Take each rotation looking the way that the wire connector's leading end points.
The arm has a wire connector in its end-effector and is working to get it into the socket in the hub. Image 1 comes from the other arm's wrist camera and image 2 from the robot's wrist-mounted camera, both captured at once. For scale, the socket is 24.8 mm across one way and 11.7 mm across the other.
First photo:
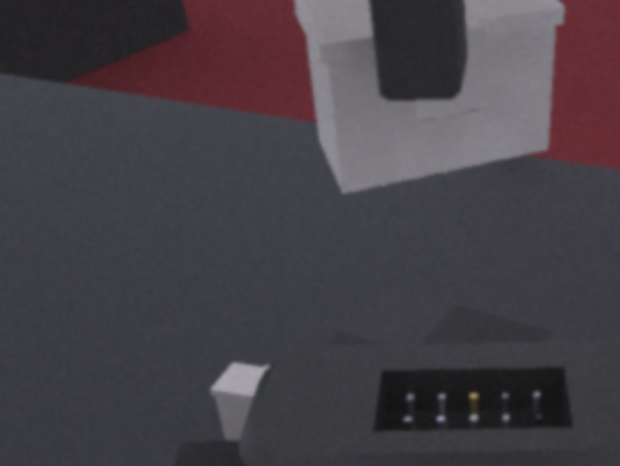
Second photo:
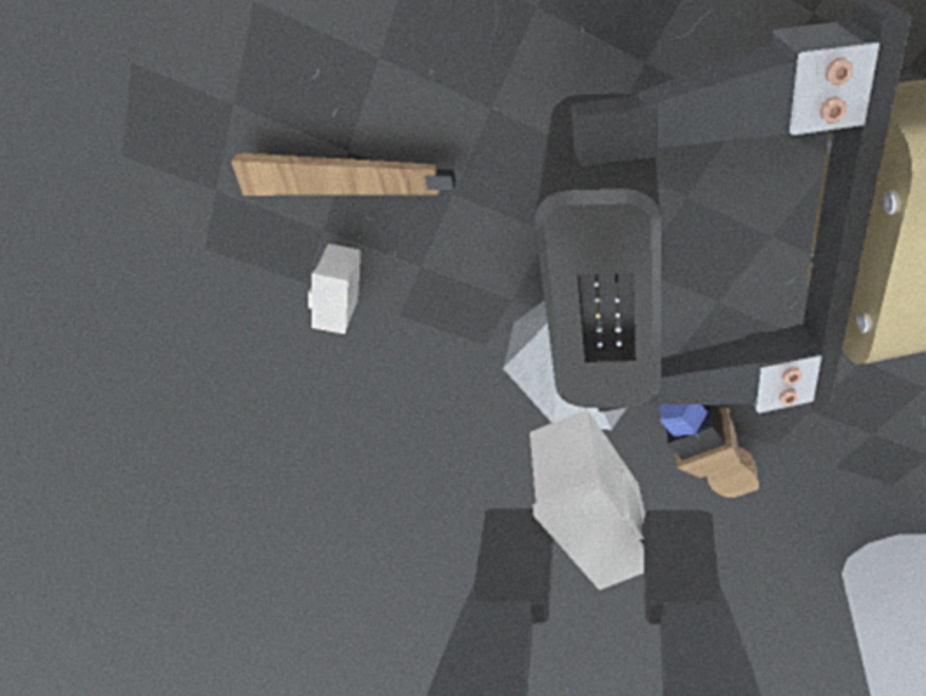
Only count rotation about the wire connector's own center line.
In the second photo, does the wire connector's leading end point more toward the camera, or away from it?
away
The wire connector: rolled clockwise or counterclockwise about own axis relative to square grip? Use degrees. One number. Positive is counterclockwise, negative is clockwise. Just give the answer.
25
